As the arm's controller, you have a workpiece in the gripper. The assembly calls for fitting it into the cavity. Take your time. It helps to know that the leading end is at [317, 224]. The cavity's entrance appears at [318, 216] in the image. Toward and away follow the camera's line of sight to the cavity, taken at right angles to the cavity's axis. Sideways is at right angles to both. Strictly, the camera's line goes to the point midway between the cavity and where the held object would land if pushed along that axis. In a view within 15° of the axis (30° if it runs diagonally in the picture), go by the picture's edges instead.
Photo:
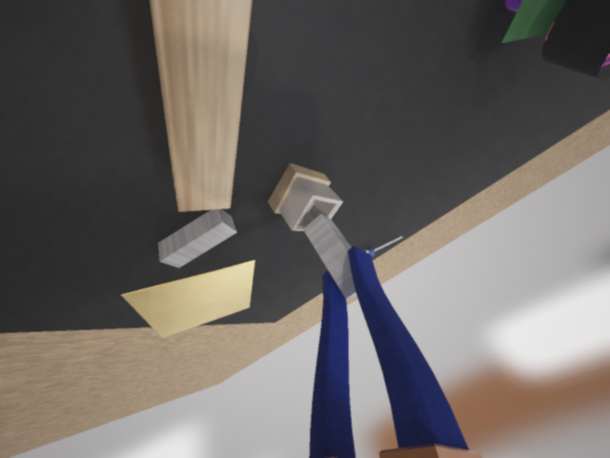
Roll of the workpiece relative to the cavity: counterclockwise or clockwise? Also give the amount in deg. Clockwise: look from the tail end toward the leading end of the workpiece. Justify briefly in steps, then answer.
Across its leading end, its midline runs from [309, 231] to [326, 216]
Matched to the cavity, that would run from [311, 231] to [324, 216]
So it's rolled about 19° clockwise
Final answer: Clockwise, 19 deg
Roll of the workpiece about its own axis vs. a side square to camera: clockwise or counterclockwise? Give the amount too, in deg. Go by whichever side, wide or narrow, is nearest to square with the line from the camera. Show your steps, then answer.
Across its leading end, its midline runs from [309, 231] to [326, 216]
Square to the camera, that would run from [307, 230] to [327, 217]
So it's rolled about 15° counterclockwise
Final answer: Counterclockwise, 15 deg
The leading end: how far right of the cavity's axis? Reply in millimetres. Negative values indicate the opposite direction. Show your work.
Leading end at [317, 224], cavity at [318, 216]
Gap along the axis ≈ 6.4 mm
Pushed straight in, it lands at [312, 217]
Its miss has a component of 5.3 px left
Scale that way ≈ 1.48 px/mm
Offset = 5.3 / 1.48 = 3.6 mm
Final answer: -3.6
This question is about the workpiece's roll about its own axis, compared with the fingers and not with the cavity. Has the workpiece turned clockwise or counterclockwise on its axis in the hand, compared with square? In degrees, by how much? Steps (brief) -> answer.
Across its leading end, its midline runs from [309, 231] to [326, 216]
Square in the fingers, that would run from [311, 231] to [324, 216]
So it's rolled about 19° clockwise
Final answer: Clockwise, 19 deg
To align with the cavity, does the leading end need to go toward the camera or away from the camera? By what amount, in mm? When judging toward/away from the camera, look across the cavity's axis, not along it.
Away, 2.0 mm
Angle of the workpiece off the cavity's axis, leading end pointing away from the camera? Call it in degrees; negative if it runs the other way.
-7
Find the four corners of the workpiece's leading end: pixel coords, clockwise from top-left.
[303, 229], [321, 213], [331, 219], [314, 233]
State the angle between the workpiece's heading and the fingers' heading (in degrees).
36 deg
